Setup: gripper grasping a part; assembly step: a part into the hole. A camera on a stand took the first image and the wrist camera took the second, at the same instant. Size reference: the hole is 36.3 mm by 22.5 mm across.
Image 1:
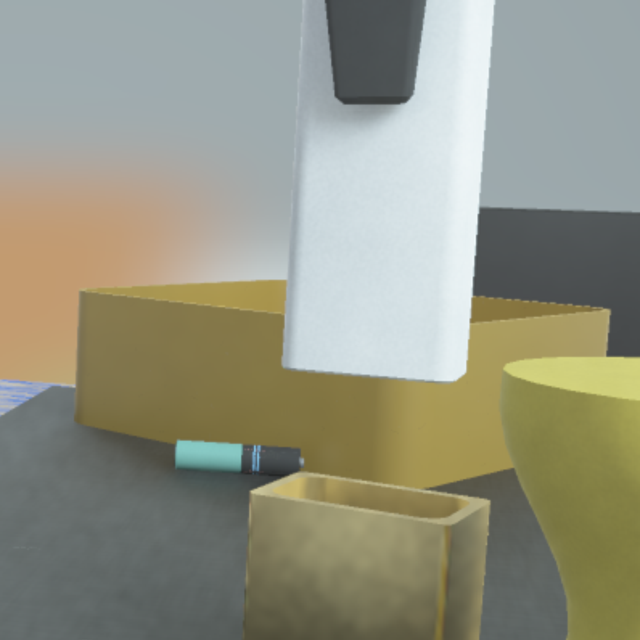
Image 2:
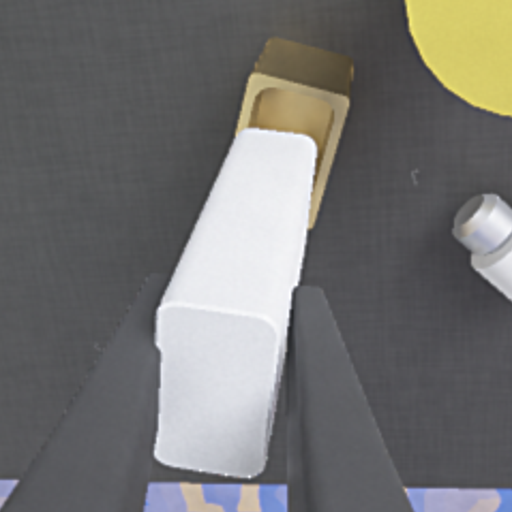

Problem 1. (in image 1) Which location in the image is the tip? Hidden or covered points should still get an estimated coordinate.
(373, 371)
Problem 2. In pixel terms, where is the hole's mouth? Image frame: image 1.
(369, 496)
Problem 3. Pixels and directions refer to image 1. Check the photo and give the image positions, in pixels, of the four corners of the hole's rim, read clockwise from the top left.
(264, 492), (307, 474), (476, 500), (441, 521)
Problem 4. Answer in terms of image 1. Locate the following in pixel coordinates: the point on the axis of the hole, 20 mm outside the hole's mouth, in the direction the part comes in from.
(376, 399)
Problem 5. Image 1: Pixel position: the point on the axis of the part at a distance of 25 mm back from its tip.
(381, 246)
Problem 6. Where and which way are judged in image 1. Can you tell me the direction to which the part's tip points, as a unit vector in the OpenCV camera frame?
[-0.03, 0.99, 0.14]
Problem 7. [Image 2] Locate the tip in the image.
(270, 194)
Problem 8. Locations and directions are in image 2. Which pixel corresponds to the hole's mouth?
(282, 154)
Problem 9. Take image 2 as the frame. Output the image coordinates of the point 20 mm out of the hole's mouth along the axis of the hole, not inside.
(274, 182)
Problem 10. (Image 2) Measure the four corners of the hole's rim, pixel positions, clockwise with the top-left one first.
(258, 83), (339, 104), (305, 220), (229, 200)
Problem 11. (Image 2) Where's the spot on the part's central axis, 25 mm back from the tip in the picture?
(257, 238)
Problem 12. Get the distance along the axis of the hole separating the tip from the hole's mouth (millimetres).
25.6
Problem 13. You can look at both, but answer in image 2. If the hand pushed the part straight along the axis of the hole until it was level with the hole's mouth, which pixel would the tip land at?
(281, 157)
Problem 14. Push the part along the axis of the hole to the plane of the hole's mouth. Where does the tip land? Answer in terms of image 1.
(365, 495)
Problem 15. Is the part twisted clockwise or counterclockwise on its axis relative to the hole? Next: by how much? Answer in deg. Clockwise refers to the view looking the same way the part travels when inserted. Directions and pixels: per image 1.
8° counterclockwise
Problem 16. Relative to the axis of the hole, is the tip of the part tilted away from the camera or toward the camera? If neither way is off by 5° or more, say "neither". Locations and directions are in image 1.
neither
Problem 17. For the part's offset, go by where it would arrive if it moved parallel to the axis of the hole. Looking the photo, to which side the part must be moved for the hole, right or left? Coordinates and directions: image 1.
Right
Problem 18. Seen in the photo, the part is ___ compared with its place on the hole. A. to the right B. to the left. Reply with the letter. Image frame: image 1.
B
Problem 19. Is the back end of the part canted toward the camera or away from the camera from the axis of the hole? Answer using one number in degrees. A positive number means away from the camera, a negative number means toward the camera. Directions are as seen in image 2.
0
